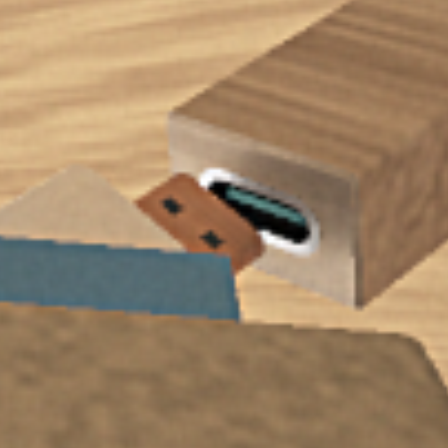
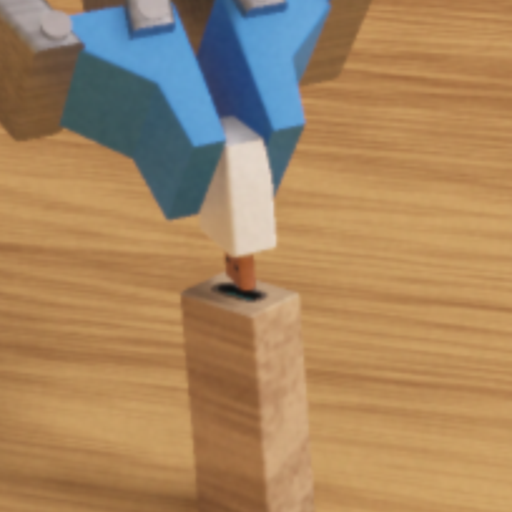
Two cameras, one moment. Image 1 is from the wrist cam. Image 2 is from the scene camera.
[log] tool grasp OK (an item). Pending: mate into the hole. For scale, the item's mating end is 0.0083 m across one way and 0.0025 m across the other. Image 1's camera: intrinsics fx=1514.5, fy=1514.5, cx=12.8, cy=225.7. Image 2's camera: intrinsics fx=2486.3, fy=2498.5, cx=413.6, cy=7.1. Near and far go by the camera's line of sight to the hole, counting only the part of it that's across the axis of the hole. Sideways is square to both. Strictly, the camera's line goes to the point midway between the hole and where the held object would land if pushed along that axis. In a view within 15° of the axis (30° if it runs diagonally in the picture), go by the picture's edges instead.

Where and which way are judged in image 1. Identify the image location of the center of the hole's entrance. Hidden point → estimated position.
(258, 211)
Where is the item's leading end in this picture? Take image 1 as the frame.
(220, 212)
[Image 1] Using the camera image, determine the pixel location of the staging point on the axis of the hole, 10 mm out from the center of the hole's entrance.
(157, 280)
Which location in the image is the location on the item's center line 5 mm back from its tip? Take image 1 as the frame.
(170, 246)
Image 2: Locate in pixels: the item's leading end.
(241, 281)
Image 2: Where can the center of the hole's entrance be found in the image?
(239, 292)
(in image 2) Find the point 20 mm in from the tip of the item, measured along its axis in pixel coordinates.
(231, 159)
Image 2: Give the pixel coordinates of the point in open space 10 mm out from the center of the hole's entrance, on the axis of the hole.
(234, 231)
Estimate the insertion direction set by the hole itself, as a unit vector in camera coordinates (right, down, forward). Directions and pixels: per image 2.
[0.05, 0.96, 0.28]
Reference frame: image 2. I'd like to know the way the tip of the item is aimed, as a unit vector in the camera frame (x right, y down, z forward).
[0.05, 0.96, 0.28]
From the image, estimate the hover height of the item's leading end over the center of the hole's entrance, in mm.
2.3 mm
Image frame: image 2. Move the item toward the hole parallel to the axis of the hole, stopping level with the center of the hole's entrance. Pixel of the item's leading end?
(242, 295)
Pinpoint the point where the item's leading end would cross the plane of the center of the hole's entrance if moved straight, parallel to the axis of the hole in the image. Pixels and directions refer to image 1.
(242, 197)
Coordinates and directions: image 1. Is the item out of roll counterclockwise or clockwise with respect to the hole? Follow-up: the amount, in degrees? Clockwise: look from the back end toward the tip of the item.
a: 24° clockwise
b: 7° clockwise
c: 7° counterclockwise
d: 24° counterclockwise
a
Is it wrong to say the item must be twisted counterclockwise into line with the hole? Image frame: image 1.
No
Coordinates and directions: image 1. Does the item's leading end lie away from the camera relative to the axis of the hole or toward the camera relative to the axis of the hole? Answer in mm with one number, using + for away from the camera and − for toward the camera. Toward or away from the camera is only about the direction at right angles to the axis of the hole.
0.5
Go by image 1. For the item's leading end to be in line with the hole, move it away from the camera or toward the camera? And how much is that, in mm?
Toward, 0.5 mm
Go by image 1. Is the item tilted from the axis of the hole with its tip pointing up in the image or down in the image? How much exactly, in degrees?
0°
